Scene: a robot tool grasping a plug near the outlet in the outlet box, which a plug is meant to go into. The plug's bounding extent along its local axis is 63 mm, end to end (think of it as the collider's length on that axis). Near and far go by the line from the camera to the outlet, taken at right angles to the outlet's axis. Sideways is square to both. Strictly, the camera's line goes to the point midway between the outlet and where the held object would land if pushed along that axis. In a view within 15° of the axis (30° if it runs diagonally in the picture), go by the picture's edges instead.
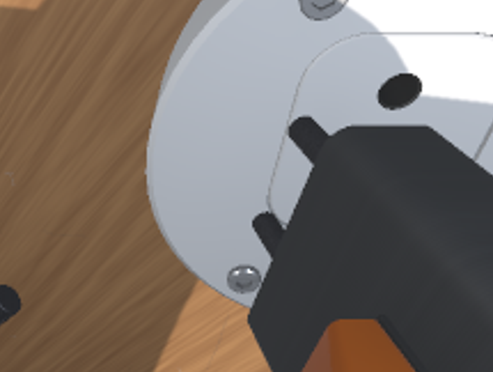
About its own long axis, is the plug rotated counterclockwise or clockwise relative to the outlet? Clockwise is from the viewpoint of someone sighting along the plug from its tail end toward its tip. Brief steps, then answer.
Across its tip, its midline runs from [259, 228] to [304, 115]
Matched to the outlet, that would run from [264, 228] to [297, 115]
So it's rolled about 6° clockwise
So: Clockwise
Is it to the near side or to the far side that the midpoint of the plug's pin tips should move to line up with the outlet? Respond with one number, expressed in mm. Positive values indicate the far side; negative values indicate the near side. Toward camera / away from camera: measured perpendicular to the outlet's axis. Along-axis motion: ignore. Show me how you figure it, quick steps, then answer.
Tip at [280, 176], outlet at [377, 147]
Gap along the axis ≈ 1.0 mm
Pushed straight in, it lands at [279, 173]
Its miss has a component of 0.4 px to the far side
Scale that way ≈ 4.92 px/mm
Offset = 0.4 / 4.92 = 0.1 mm
So: -0.1
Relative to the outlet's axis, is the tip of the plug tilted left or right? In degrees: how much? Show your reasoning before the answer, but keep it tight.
Tip at [280, 176]
30 mm back along its center line: [358, 279]
If it were straight, that would be at [288, 278]
The difference has a component of 67.6 px right
At about 7.88 px/mm, that's 67.6 / 7.88 = 8.6 mm
Its tail end leans asin(8.6 / 30) = 17° that way, so its tip points left
So: 17 degrees left
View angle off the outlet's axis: 30 degrees
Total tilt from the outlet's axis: 18 degrees
